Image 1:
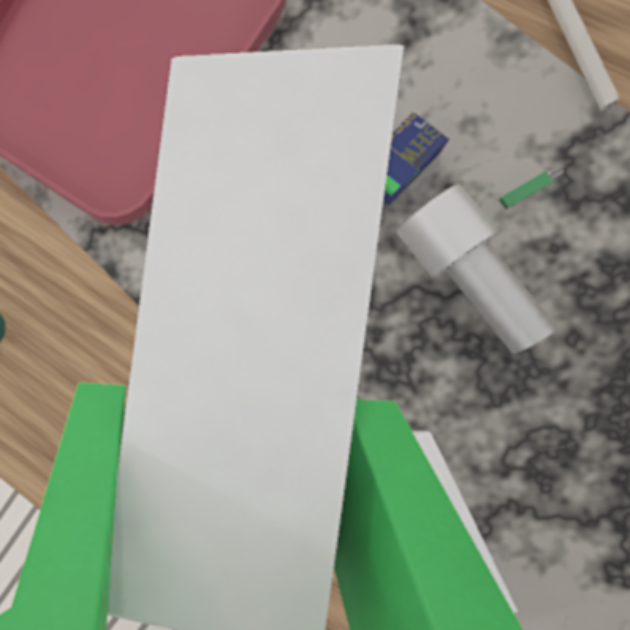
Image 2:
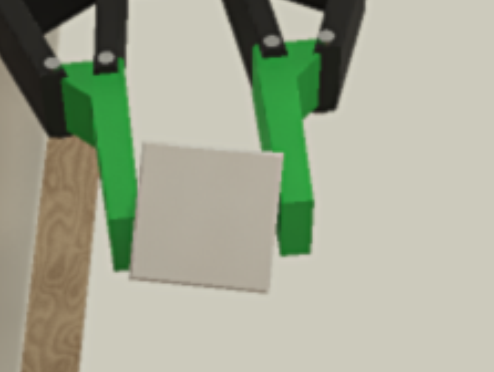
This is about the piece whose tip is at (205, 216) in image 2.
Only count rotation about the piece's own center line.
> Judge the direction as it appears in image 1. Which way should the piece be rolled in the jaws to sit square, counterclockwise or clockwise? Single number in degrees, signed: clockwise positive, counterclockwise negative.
11
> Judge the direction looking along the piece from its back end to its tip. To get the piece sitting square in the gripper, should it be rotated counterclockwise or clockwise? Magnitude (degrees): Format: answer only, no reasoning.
11 degrees clockwise
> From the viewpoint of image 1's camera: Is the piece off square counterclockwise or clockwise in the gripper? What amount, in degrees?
11 degrees counterclockwise
